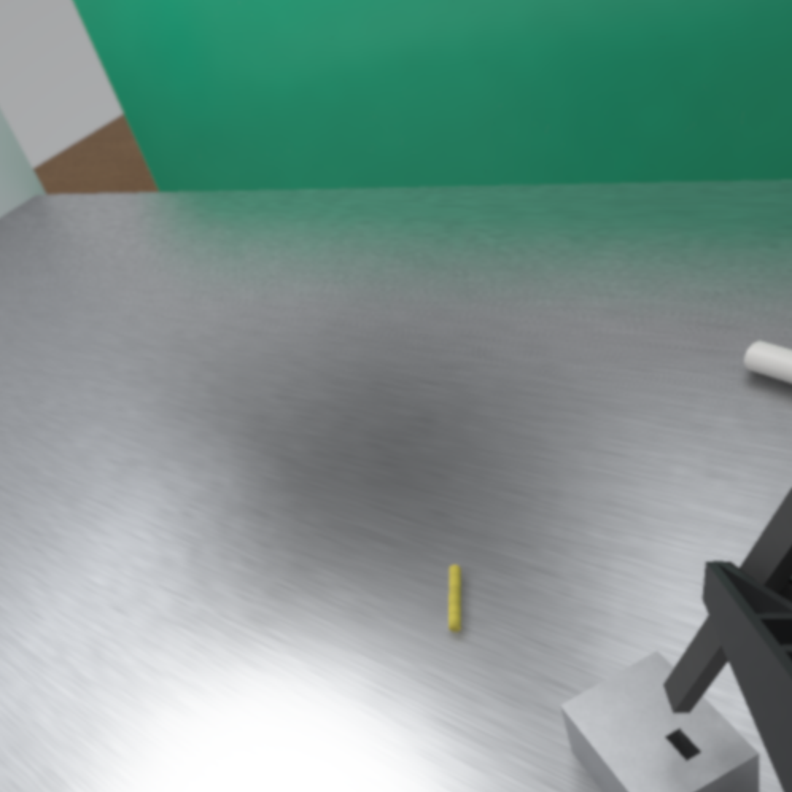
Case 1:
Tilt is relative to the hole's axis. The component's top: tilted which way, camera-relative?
Toward the camera.

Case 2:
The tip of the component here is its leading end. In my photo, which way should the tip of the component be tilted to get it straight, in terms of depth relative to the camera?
Toward the camera

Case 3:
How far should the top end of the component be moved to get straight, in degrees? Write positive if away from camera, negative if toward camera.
+5°

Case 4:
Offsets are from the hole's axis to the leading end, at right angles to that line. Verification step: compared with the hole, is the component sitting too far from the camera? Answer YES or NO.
YES

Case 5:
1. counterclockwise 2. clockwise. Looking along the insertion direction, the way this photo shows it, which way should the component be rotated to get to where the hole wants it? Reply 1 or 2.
1

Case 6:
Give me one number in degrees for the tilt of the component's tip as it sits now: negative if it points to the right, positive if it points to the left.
+19°

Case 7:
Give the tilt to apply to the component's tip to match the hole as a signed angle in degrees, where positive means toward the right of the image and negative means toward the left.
+19°

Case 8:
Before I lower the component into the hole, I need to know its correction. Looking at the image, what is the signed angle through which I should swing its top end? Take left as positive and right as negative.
19°
